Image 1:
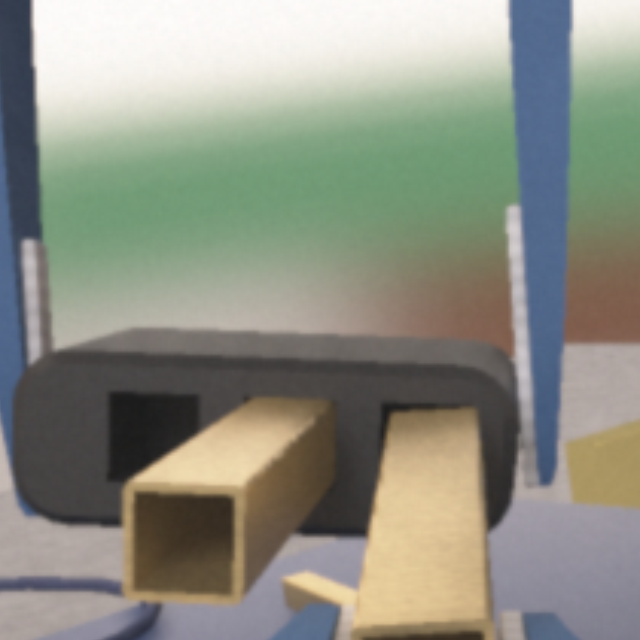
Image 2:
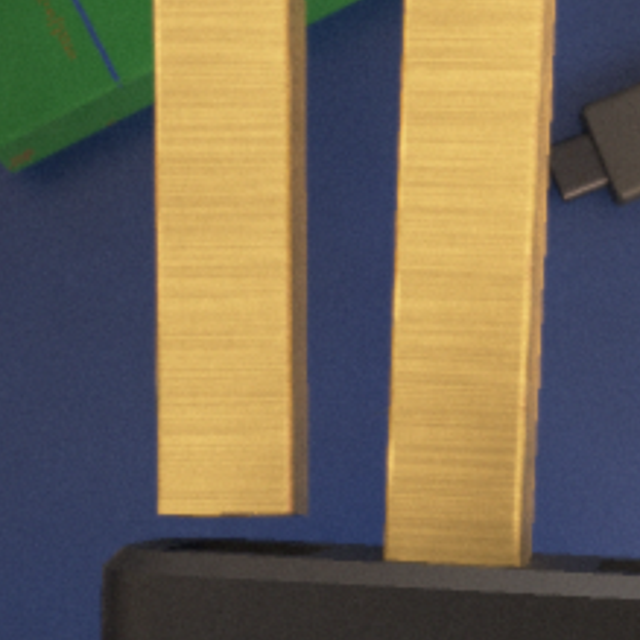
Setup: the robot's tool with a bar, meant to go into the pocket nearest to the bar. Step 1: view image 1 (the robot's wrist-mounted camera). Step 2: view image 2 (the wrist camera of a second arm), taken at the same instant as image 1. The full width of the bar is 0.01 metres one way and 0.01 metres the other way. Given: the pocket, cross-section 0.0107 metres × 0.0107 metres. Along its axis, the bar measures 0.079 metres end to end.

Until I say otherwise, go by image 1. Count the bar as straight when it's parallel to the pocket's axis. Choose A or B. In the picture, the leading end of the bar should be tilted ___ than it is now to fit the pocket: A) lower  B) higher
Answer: A
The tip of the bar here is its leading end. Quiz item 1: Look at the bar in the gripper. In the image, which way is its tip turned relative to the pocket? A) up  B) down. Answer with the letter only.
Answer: A
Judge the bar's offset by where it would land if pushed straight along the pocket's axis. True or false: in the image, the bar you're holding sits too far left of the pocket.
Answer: False
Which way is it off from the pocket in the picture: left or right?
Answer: Right
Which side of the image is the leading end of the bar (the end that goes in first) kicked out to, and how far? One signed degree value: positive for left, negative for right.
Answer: 3°
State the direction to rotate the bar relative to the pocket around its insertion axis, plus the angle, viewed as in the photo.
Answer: clockwise, 5°
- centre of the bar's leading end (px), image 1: [436, 453]
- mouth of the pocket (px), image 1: [426, 449]
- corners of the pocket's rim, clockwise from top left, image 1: [380, 401], [474, 405], [471, 497], [378, 493]
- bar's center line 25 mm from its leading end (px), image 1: [434, 506]
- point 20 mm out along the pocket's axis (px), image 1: [412, 477]
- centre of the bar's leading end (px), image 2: [235, 515]
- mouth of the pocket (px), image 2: [252, 547]
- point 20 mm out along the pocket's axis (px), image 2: [261, 281]
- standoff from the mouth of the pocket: 0.002 m
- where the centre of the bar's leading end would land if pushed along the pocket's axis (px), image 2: [234, 546]
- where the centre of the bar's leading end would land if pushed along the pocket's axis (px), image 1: [438, 450]
